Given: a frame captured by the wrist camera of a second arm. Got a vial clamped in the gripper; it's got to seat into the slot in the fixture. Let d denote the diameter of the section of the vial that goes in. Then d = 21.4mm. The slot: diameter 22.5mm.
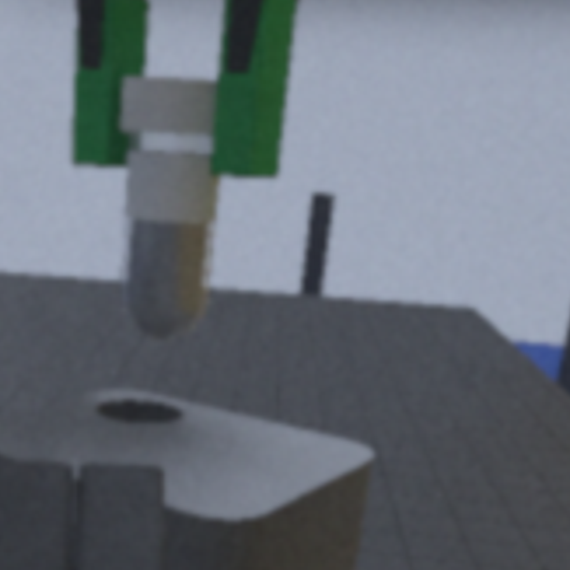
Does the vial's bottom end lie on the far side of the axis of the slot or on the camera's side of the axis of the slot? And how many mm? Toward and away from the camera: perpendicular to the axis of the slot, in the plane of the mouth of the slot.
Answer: Can't tell exactly from this view: probably between 3 mm to the camera's side and 12 mm to the far side. A closer look or another angle would help.
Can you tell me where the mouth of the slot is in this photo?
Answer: [139, 411]
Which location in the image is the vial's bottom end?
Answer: [160, 339]
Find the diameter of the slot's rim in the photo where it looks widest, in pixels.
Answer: 90 px
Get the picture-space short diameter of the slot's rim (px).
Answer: 24 px
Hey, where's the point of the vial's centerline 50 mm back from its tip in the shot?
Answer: [177, 120]
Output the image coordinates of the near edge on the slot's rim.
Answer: [138, 423]
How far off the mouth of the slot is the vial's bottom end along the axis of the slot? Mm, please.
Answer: 18 mm
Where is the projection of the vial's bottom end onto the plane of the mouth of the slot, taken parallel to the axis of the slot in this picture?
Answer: [155, 409]
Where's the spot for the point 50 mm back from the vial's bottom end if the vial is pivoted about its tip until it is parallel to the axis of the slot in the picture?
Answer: [176, 120]
